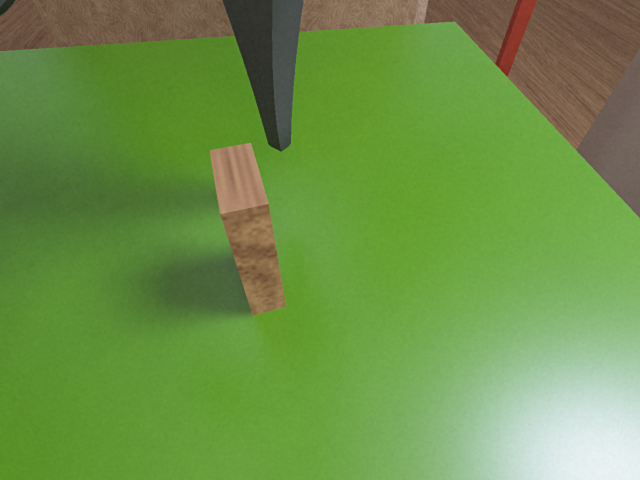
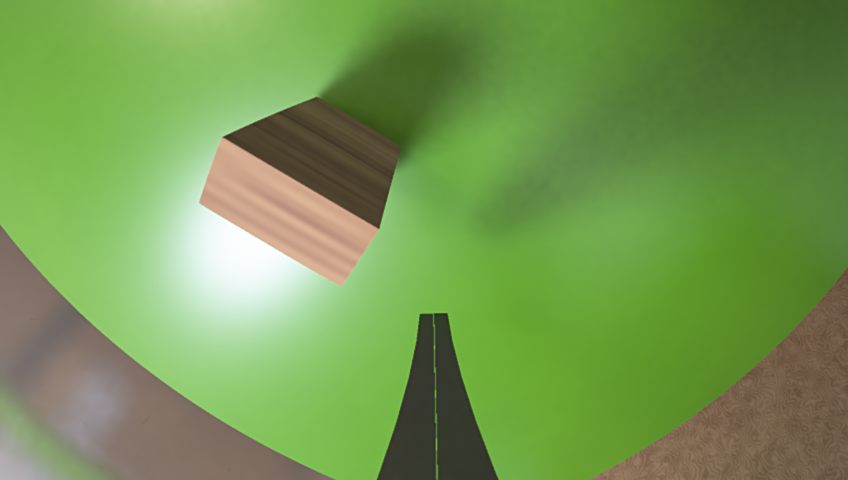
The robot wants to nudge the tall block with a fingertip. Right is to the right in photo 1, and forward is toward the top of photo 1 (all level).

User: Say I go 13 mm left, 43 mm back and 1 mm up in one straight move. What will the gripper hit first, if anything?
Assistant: The tall block
